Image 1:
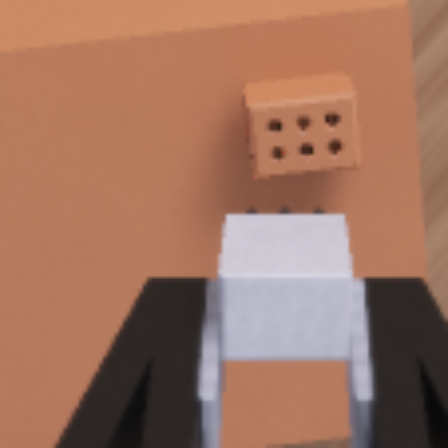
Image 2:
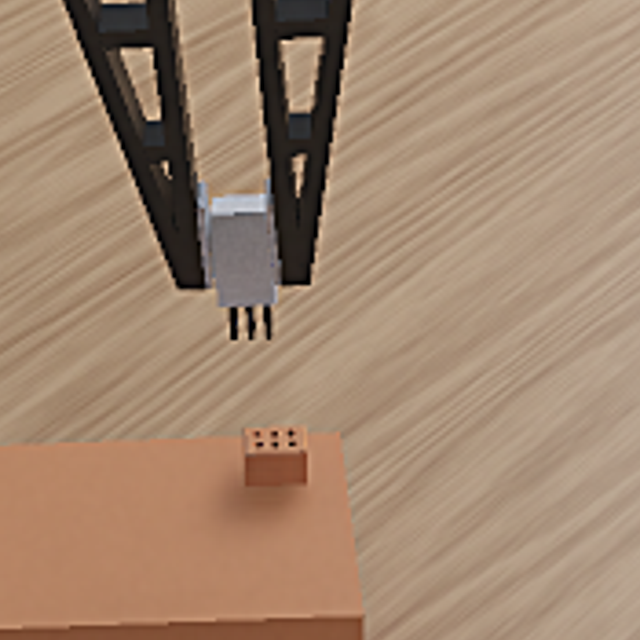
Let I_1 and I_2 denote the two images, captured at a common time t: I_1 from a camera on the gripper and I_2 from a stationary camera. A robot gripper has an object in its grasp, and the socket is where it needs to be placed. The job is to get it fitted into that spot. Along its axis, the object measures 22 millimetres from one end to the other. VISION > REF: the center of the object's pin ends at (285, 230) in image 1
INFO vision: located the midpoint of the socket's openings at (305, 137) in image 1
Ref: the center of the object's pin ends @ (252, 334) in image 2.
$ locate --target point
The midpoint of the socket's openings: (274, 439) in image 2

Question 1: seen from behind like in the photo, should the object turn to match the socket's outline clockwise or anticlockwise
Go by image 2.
anticlockwise
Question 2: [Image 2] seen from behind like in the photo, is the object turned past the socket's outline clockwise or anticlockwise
clockwise
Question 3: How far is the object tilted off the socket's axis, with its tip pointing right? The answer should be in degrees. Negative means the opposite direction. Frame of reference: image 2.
4
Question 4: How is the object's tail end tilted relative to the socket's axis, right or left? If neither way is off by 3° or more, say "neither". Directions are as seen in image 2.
Left
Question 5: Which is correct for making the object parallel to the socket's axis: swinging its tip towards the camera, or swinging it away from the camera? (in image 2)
Away
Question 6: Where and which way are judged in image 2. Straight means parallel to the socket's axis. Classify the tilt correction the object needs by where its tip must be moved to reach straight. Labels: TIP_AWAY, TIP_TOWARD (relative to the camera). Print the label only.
TIP_AWAY
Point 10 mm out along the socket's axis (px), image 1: (315, 177)
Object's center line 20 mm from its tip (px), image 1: (285, 311)
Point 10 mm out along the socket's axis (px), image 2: (274, 386)
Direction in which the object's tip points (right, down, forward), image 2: [0.11, 0.87, 0.48]
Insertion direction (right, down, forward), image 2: [0.05, 0.81, 0.59]
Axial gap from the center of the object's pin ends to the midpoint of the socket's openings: 20.1 mm
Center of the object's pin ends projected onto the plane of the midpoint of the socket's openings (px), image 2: (253, 441)
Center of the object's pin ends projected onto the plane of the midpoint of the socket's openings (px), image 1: (267, 145)
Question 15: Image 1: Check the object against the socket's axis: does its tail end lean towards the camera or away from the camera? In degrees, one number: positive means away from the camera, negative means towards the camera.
-8
